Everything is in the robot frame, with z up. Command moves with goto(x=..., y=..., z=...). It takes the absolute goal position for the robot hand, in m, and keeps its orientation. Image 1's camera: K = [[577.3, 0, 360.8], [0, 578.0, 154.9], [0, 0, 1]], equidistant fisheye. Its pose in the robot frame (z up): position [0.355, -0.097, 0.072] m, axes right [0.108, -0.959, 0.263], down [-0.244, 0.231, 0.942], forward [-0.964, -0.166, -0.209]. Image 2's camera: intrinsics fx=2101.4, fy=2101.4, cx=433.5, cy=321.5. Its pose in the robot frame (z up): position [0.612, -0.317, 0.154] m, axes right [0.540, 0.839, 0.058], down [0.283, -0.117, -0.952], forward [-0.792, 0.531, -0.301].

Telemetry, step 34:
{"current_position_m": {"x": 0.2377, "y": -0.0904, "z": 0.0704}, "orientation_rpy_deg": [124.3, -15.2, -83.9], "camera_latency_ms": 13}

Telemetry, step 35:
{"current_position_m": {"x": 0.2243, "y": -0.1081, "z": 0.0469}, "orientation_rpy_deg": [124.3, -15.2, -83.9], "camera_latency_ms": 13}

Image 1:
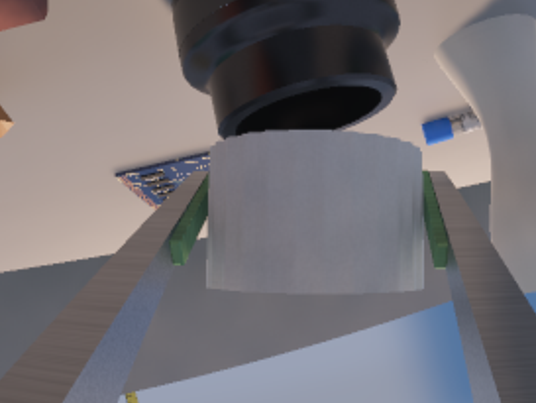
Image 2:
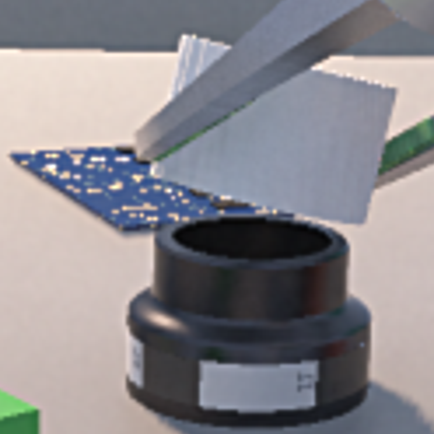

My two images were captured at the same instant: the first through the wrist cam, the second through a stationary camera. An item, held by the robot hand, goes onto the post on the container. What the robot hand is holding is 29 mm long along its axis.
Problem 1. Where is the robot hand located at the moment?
{"x": 0.2243, "y": -0.1081, "z": 0.0469}

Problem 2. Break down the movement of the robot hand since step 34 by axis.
{"x": -0.0134, "y": -0.0177, "z": -0.0235}
